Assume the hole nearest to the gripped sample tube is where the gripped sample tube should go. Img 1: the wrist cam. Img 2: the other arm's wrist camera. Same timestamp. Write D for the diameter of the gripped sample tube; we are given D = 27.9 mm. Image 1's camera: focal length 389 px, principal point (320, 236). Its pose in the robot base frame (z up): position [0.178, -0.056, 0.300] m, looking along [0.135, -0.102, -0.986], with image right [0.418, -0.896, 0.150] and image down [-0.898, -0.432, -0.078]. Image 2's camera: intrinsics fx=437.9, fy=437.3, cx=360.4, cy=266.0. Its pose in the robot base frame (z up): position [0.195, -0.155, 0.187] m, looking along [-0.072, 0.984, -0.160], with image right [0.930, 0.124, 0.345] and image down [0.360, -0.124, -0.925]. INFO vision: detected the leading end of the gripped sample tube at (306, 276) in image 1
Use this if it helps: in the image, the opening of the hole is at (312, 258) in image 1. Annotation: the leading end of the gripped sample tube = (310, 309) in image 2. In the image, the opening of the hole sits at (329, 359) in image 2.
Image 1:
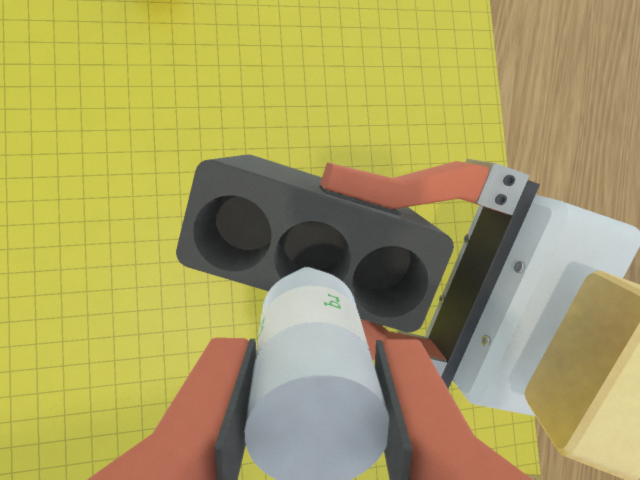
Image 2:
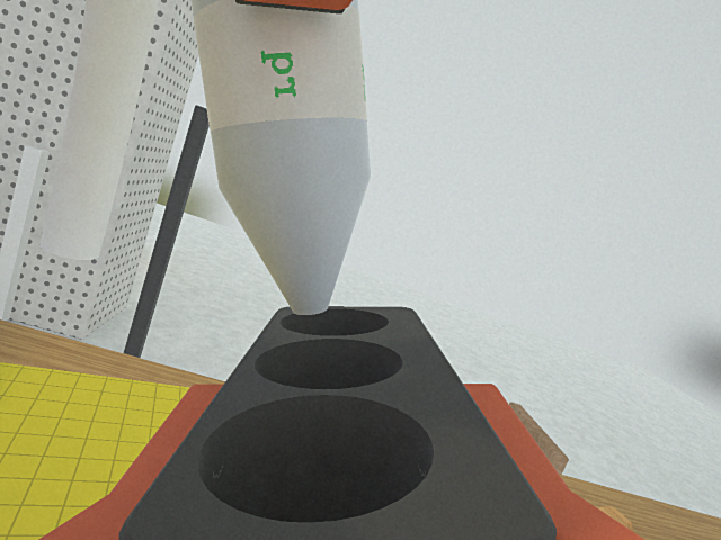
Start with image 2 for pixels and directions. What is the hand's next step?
Tilt the gripped sample tube's back end 6° right and 5° away from the camera, pivoting on its leading end. Shift the gripped sample tube 3.8 mm right and 1.0 mm towards the camera. Then slide it straight in.
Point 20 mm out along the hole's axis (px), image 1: (311, 276)
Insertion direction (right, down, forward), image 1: [0.00, -0.23, 0.97]
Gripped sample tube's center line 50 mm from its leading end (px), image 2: (280, 36)
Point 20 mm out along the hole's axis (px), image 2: (329, 261)
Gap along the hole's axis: 10.2 mm
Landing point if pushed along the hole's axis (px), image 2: (310, 358)
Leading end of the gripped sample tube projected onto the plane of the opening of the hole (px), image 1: (307, 267)
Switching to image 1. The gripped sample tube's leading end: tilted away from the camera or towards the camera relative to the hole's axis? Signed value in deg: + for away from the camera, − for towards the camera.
-6
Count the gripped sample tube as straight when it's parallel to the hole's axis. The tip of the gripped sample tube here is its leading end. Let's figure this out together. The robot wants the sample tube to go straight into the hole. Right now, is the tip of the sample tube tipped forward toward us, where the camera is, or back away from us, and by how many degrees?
Forward toward us, 6 degrees.
